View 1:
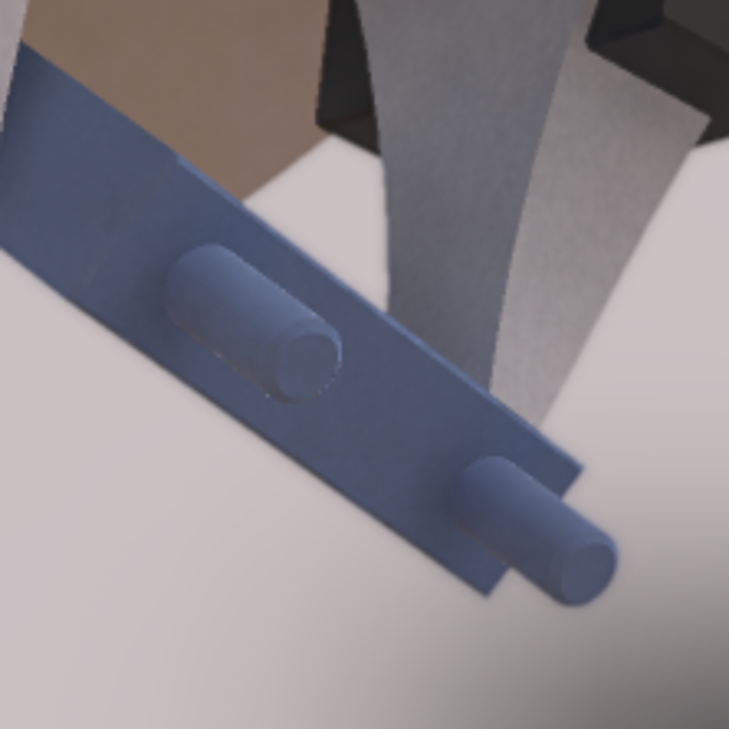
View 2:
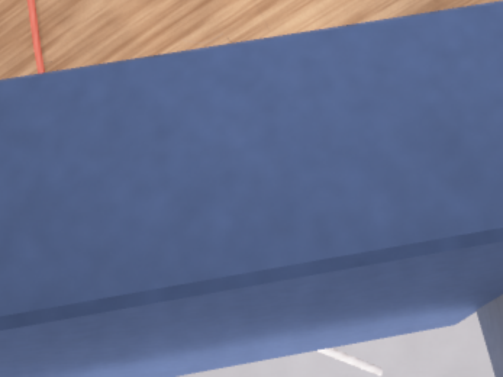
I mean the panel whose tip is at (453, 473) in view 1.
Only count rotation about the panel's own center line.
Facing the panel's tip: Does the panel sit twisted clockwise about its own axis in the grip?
Yes
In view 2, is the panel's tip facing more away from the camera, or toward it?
Away
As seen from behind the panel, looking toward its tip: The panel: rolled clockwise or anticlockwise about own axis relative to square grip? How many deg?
10 deg anticlockwise
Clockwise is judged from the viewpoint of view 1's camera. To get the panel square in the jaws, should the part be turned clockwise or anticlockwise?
Anticlockwise
